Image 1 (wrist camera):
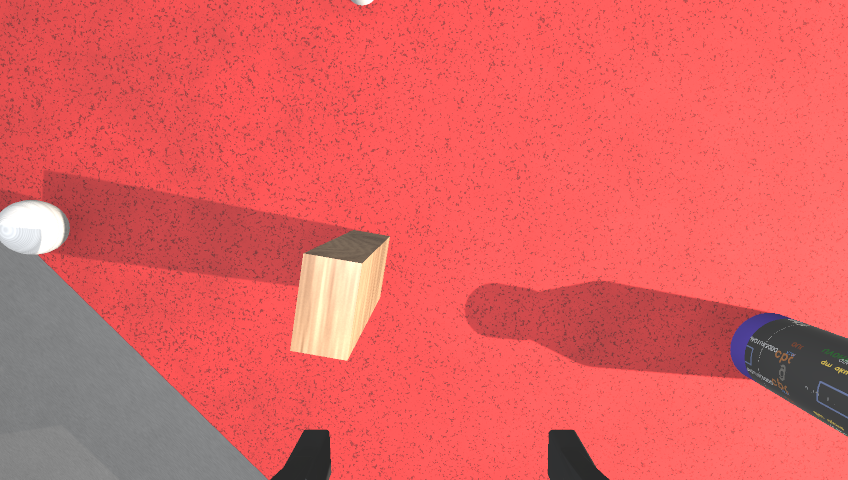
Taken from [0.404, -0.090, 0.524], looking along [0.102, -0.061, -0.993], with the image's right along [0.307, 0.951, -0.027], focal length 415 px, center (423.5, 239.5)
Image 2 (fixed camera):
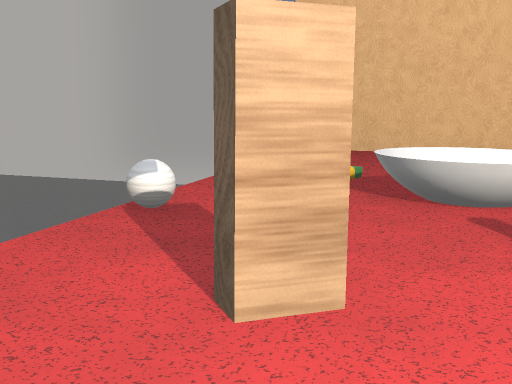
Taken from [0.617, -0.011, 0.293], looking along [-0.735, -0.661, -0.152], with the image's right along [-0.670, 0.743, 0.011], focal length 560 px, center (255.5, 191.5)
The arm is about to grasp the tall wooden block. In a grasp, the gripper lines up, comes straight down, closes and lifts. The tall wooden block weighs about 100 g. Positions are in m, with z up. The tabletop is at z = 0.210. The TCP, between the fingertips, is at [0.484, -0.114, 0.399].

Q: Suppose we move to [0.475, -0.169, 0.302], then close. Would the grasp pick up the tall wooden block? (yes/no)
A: no

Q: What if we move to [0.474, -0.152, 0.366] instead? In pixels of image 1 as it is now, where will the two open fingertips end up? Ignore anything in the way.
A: [256, 406] and [427, 405]

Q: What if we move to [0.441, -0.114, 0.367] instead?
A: [315, 303] and [494, 302]
